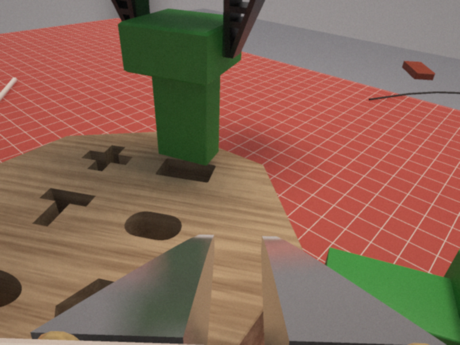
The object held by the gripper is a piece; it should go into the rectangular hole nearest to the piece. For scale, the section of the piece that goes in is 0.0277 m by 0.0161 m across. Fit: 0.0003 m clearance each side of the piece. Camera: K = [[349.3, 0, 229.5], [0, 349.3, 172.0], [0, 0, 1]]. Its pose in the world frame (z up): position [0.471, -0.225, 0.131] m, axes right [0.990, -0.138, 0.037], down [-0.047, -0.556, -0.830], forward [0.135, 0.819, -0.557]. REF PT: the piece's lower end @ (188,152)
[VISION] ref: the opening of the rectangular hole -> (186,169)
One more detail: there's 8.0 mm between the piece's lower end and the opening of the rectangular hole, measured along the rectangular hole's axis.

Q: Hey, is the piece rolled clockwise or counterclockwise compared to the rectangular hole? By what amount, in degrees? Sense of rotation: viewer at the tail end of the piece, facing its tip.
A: 9 deg clockwise
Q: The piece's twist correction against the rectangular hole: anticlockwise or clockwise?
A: The twist correction is anticlockwise.
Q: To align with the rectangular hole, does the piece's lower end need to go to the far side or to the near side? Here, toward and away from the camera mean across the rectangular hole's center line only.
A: near side
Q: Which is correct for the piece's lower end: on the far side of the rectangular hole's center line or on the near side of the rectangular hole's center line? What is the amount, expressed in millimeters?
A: 5 mm to the far side
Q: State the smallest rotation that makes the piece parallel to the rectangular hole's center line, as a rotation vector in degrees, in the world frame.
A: [0, 0, 0]
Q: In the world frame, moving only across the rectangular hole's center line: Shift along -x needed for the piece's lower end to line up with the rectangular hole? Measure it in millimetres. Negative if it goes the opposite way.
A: 2
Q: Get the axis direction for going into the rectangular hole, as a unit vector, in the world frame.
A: [0.00, 0.00, -1.00]
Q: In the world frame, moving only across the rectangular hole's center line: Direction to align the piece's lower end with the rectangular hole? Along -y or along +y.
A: -y
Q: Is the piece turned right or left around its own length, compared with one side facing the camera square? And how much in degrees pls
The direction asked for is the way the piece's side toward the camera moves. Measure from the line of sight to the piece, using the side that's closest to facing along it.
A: 28 deg left
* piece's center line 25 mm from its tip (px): (187,107)
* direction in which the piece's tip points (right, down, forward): [-0.04, 0.83, 0.56]
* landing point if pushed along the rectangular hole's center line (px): (189,164)
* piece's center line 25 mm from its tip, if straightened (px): (187,107)
